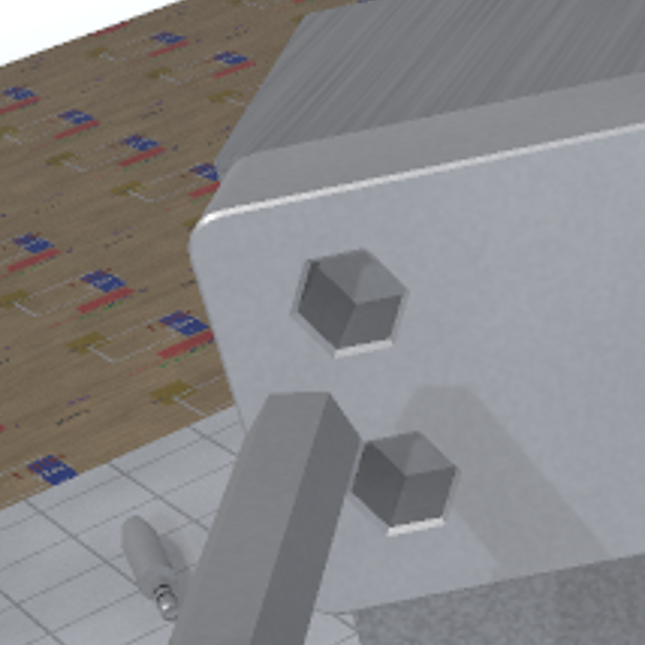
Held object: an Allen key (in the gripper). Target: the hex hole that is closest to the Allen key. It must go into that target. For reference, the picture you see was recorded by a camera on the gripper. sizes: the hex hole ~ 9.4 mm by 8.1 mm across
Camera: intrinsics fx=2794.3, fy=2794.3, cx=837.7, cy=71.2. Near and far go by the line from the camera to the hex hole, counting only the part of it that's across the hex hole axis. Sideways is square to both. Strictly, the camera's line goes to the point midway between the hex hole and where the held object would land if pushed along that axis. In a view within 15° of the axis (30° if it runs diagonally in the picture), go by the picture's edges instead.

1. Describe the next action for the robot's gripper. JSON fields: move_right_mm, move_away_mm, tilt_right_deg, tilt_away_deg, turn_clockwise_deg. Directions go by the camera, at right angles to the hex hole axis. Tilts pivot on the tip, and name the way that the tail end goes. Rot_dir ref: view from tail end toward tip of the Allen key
{"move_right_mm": -0.7, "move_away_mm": 0.0, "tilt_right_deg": -2, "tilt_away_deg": 2, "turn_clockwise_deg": -12}

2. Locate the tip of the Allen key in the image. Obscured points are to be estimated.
(303, 436)

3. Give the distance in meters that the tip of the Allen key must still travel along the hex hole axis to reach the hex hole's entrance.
0.0254 m
